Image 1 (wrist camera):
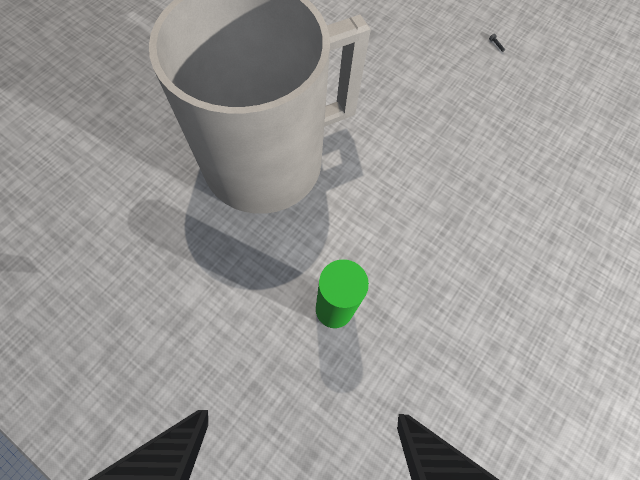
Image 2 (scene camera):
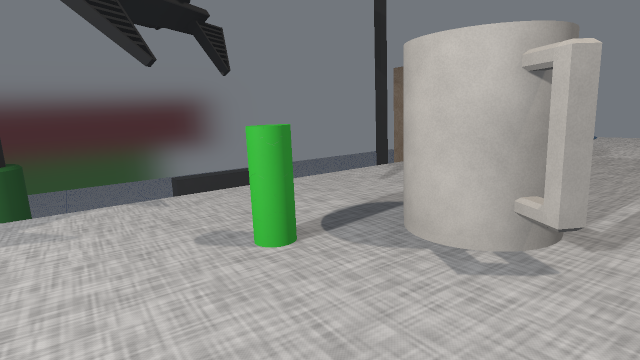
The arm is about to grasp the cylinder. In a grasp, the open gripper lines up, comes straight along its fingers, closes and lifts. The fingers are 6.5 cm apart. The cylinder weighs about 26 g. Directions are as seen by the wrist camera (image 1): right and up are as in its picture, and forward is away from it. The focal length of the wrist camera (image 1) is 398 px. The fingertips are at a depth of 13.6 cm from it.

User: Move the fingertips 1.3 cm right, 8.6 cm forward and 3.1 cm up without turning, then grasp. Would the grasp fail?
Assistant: No.

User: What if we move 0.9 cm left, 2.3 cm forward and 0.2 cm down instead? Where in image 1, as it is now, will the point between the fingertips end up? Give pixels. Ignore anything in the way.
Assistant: (284, 398)

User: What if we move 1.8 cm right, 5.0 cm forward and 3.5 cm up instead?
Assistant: (346, 296)

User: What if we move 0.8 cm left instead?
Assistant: (281, 419)

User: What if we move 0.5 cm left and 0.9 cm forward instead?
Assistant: (292, 408)
